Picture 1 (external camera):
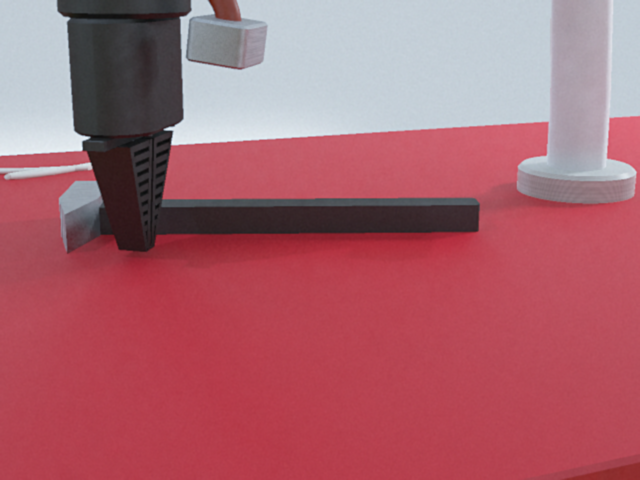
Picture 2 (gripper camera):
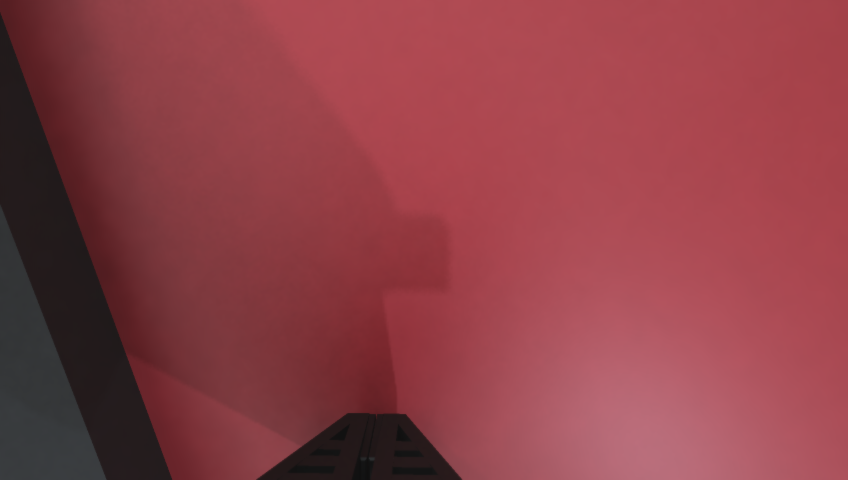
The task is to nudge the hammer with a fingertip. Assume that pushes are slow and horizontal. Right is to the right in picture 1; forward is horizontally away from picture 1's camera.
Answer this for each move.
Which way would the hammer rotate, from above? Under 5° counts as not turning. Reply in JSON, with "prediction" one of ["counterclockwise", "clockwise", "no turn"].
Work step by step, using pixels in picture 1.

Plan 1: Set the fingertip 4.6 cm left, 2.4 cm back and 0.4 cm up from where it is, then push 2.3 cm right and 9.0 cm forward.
Center of mass: (114, 212)
Path: (49, 252) to (120, 215)
Looking along the push, its line passes 0.1 cm right of the center of mass.
That leaves almost no lever to turn it.
Answer: {"prediction": "no turn"}
